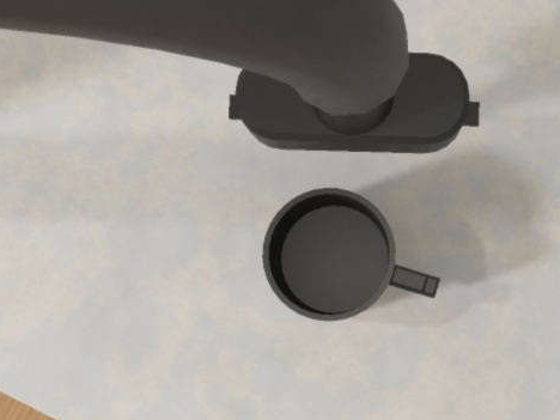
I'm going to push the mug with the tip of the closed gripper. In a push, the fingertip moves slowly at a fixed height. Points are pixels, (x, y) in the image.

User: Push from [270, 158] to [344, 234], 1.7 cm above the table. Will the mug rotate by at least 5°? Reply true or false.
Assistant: true
